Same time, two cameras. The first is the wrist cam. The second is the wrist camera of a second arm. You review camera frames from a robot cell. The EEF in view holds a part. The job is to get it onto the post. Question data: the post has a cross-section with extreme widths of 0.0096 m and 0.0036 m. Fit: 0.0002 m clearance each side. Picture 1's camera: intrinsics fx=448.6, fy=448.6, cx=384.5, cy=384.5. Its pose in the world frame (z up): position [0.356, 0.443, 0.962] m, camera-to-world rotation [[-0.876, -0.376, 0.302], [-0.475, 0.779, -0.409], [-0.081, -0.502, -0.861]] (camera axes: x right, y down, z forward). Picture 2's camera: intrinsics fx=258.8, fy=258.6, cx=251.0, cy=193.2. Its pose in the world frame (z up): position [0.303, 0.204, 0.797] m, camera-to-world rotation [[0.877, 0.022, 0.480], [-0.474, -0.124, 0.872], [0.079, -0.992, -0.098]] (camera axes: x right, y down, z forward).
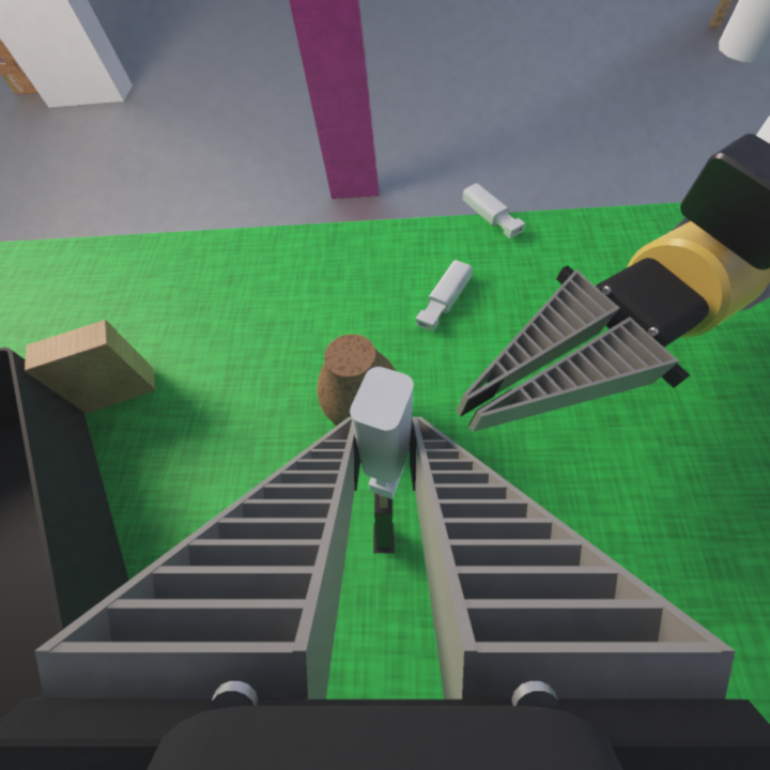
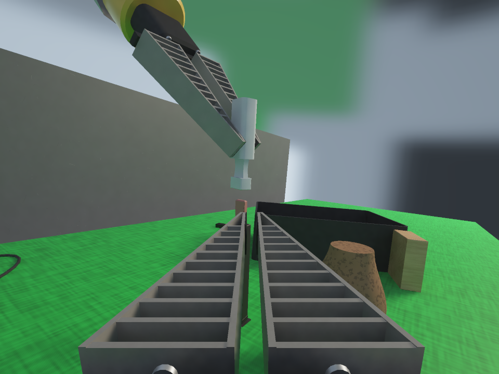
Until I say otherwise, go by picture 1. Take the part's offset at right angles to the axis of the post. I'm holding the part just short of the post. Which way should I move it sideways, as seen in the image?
Left.
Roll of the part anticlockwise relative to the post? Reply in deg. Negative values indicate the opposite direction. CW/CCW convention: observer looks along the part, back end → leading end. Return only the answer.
-21
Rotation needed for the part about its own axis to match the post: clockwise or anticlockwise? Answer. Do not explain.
anticlockwise
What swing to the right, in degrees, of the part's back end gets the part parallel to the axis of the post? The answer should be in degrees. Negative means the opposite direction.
2
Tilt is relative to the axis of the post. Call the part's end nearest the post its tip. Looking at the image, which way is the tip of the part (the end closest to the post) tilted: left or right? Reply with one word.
right
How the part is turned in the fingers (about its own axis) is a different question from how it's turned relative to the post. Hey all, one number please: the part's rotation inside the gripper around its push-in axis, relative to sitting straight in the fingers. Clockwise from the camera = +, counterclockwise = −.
21°
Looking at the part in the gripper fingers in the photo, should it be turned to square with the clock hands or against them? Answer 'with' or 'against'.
against
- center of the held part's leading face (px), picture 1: (387, 477)
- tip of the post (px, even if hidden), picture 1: (383, 484)
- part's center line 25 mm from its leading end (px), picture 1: (386, 455)
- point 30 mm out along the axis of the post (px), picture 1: (383, 460)
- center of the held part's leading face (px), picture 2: (240, 188)
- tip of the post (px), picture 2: (241, 199)
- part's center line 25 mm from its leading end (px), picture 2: (241, 158)
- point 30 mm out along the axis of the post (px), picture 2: (242, 164)
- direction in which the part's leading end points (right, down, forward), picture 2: [-0.05, 0.99, 0.14]
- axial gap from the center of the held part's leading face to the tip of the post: 9.9 mm
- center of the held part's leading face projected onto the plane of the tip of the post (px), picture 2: (240, 200)
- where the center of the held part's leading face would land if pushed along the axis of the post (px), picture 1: (387, 485)
